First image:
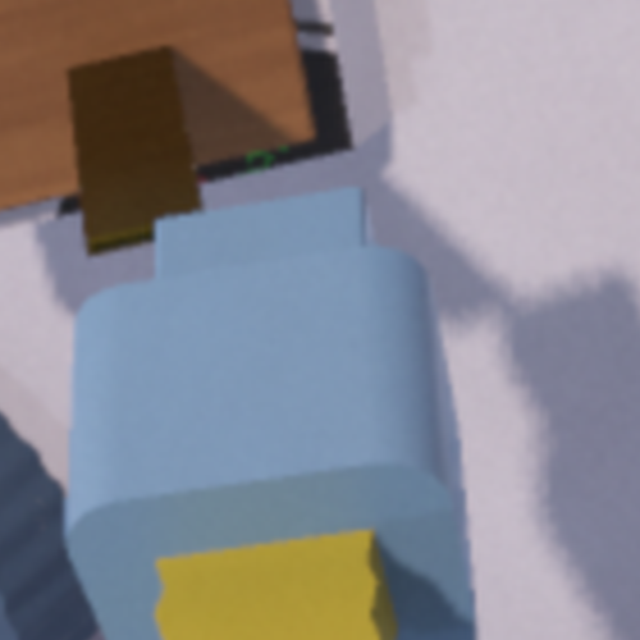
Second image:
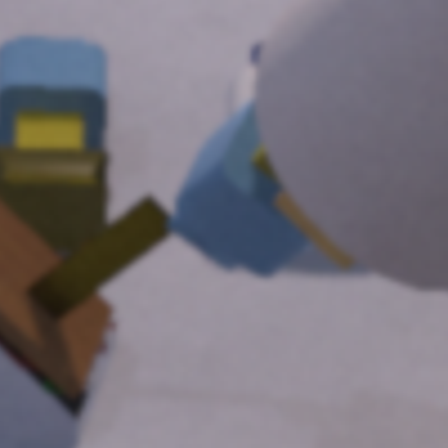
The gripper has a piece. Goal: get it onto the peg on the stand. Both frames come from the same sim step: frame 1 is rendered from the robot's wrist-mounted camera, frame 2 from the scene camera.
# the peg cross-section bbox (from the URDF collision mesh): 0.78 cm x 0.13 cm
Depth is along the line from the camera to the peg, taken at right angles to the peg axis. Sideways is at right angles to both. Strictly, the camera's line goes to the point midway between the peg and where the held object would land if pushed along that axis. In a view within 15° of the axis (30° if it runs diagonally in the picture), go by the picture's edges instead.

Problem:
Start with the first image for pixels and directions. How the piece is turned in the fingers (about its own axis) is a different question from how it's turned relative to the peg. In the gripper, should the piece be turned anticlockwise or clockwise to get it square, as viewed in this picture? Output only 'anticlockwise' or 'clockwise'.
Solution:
clockwise
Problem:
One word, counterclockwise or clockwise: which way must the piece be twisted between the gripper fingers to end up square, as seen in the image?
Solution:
clockwise
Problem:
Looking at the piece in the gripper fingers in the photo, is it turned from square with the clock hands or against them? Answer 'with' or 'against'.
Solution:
against
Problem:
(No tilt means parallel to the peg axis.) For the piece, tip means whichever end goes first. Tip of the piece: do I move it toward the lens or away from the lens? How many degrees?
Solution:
Away from the lens, 18.5°
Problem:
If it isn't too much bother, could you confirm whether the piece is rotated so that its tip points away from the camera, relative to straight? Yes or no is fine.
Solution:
No
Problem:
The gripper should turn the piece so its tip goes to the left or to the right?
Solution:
So the tip goes to the left.
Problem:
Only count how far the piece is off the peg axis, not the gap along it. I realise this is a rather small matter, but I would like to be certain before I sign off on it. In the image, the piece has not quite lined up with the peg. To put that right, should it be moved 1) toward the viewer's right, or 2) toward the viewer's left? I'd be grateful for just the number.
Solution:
2
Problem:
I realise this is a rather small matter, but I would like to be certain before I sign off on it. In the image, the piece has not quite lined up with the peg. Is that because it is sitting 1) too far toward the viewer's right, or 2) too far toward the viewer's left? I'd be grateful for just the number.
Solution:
1
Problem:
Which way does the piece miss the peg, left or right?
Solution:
right
